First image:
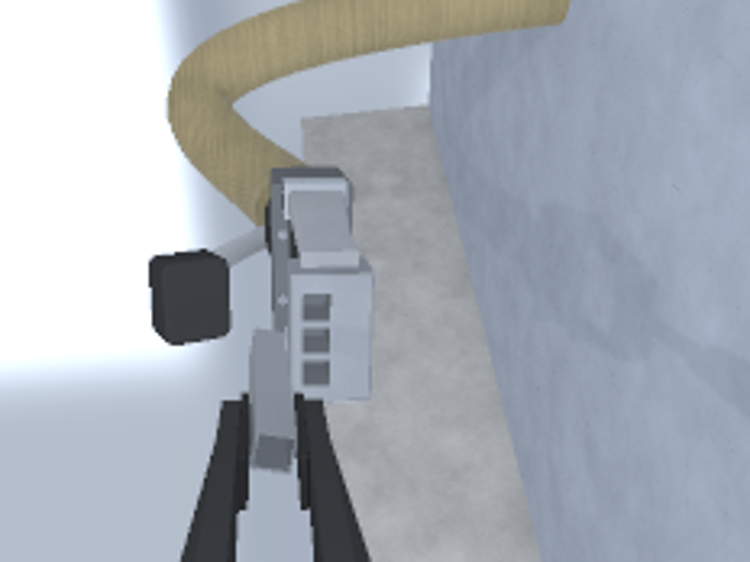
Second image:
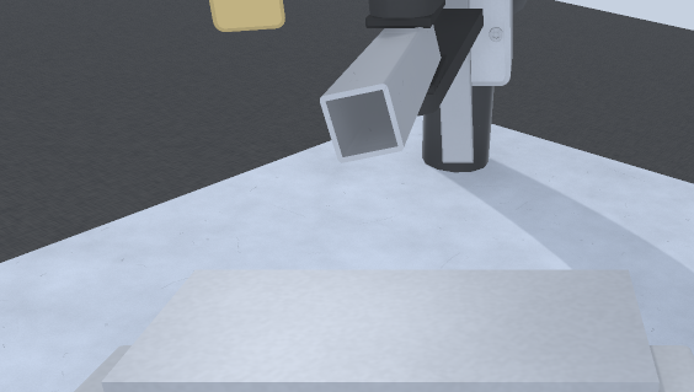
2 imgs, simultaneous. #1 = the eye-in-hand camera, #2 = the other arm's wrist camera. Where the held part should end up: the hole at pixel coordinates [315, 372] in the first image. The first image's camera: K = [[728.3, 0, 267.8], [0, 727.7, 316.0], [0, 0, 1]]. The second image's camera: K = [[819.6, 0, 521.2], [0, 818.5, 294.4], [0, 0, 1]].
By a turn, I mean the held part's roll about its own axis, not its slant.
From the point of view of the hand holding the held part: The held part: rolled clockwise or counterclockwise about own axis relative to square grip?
Clockwise
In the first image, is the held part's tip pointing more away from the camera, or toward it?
Away
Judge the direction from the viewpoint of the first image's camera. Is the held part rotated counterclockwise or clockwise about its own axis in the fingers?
Clockwise
